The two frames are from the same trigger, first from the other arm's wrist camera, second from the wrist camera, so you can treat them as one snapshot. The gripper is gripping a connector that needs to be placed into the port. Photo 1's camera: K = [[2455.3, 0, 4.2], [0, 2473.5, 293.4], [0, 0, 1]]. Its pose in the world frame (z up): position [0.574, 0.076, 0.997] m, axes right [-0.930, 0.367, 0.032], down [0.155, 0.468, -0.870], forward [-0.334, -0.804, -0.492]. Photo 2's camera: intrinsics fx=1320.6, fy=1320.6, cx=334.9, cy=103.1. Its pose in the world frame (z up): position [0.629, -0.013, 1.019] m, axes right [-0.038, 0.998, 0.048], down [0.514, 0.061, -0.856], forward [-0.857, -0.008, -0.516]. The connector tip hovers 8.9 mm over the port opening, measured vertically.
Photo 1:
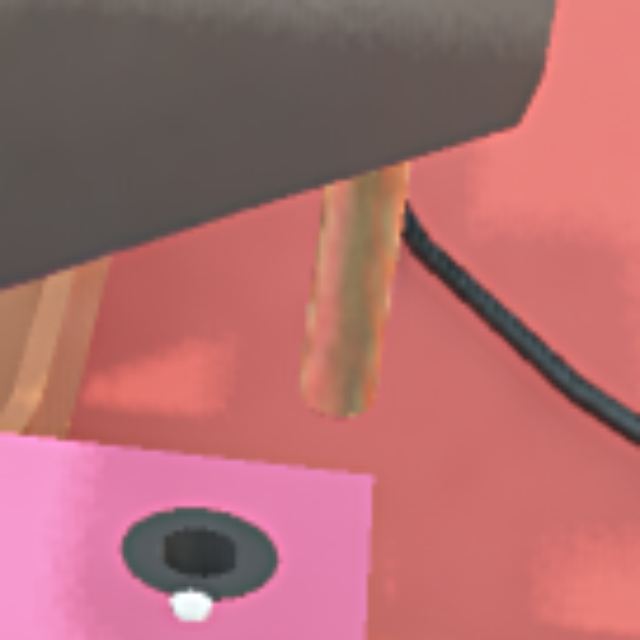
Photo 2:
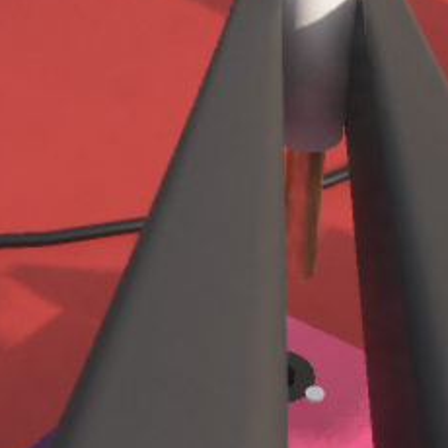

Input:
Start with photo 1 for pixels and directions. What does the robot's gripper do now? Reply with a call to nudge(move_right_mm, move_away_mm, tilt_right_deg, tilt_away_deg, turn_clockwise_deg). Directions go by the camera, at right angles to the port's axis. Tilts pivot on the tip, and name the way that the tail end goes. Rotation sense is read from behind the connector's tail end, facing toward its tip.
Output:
nudge(-6.3, -2.0, -1, 1, 0)
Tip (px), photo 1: [335, 404]
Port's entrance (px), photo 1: [199, 553]
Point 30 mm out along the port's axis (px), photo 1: [244, 30]
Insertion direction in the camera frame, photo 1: [-0.03, 0.87, 0.49]
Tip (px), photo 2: [295, 274]
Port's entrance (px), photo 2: [275, 376]
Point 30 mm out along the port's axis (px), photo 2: [283, 140]
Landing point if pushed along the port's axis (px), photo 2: [292, 337]
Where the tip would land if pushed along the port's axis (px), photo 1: [318, 545]

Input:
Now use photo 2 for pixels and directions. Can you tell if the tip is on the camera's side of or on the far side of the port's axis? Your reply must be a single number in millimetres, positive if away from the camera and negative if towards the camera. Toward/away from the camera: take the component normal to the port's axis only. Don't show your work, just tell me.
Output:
6.4

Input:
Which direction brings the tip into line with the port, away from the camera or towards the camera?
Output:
Towards

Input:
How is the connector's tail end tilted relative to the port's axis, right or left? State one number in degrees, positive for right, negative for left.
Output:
1.9

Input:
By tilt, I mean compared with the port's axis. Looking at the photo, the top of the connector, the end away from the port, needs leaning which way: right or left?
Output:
left
